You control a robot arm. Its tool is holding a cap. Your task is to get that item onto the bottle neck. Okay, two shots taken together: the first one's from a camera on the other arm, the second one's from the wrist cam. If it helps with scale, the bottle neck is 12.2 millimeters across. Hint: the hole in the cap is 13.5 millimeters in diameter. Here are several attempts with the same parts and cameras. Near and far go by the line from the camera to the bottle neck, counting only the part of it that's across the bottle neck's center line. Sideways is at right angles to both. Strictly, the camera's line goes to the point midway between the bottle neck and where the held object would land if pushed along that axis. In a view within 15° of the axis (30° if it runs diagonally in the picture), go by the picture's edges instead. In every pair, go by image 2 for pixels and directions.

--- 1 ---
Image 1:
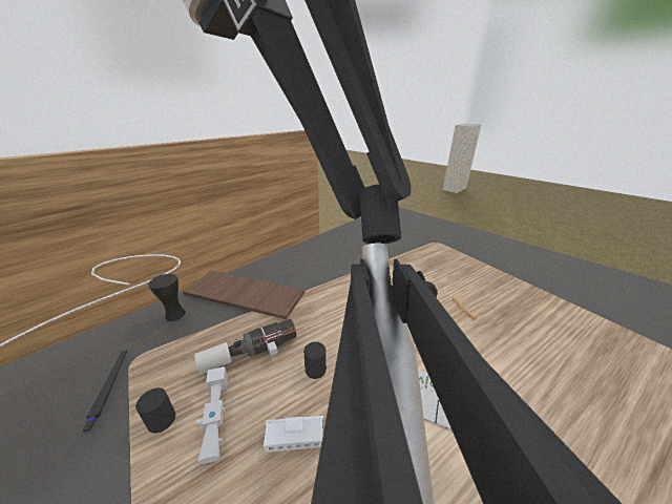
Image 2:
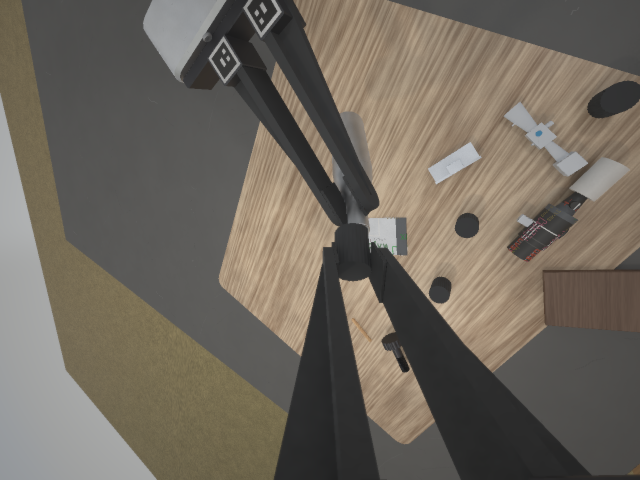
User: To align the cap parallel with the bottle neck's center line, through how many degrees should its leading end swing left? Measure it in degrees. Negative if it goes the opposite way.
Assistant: 2
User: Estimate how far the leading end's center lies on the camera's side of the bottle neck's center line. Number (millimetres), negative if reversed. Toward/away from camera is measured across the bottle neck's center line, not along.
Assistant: 1.0
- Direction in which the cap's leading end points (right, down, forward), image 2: [0.04, -0.78, 0.63]

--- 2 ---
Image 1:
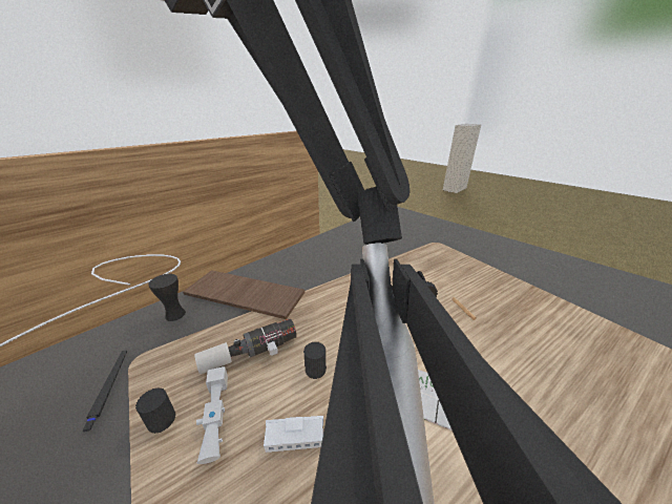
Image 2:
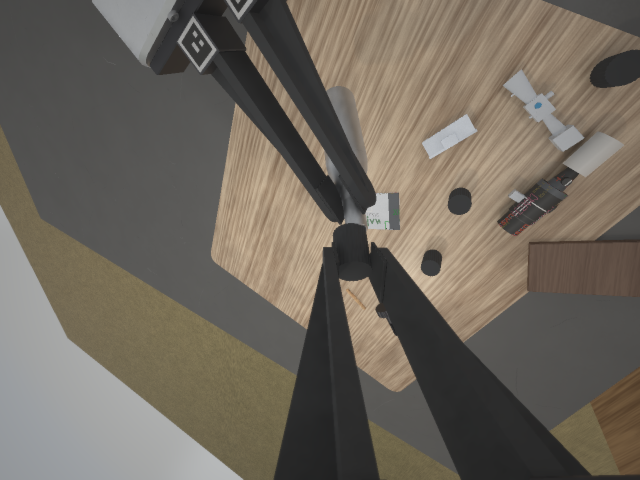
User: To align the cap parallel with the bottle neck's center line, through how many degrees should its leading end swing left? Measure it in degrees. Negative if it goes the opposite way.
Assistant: 1
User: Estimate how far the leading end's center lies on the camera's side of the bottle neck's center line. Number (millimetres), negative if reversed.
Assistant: -0.1
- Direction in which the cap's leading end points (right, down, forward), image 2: [-0.01, -0.78, 0.63]

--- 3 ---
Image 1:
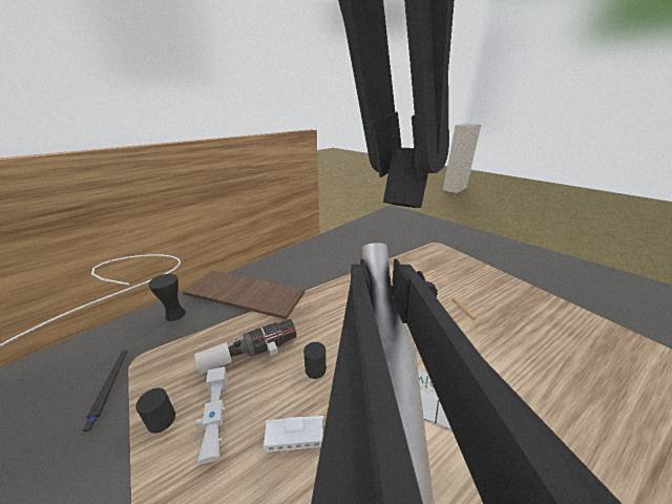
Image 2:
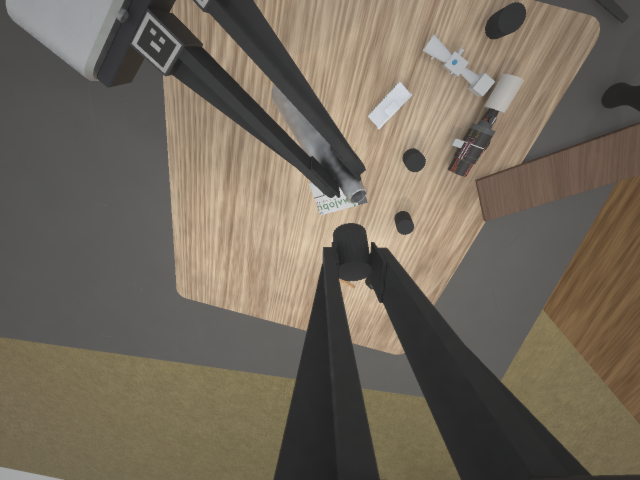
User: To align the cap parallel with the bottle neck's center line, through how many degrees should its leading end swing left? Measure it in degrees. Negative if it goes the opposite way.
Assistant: 18
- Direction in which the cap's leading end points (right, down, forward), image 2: [-0.01, -0.78, 0.63]

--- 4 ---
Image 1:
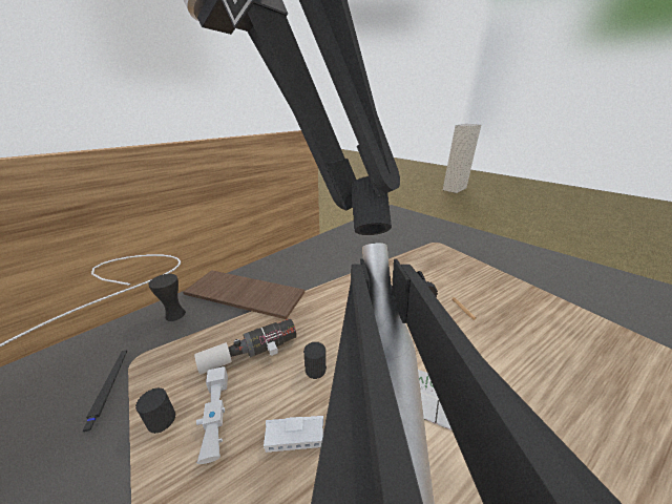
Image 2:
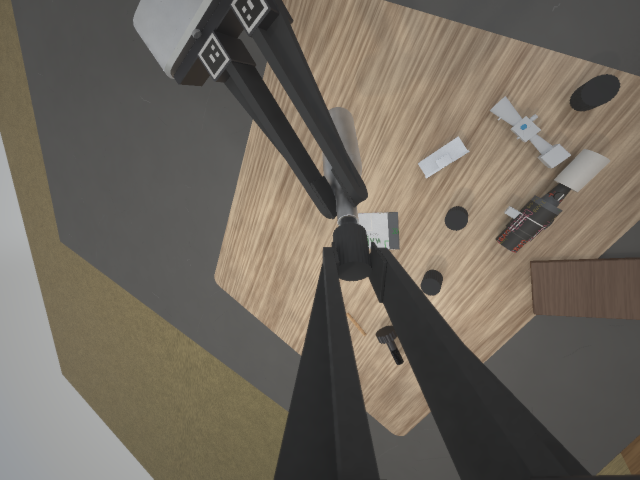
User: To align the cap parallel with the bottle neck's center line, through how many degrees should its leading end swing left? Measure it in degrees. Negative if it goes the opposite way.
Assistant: 0
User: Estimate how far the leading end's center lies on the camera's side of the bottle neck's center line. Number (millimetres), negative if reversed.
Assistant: 0.0
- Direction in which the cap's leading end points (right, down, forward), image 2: [-0.01, -0.78, 0.63]
